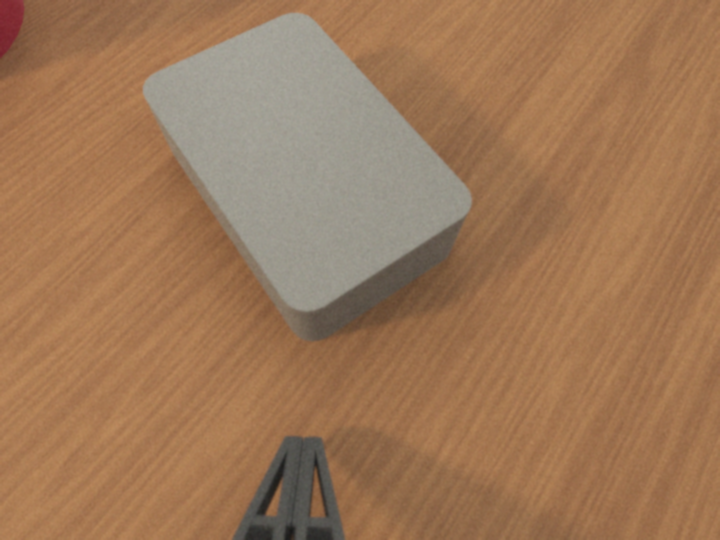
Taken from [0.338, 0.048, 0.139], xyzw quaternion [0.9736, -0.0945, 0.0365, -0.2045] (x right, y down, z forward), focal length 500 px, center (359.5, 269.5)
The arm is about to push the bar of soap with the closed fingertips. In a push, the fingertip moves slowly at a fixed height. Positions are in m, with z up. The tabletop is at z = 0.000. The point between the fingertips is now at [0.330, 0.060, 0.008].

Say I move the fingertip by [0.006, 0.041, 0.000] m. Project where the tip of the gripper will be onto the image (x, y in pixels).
[302, 287]

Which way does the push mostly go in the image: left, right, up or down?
up

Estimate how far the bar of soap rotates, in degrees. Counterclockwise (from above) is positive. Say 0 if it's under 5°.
0
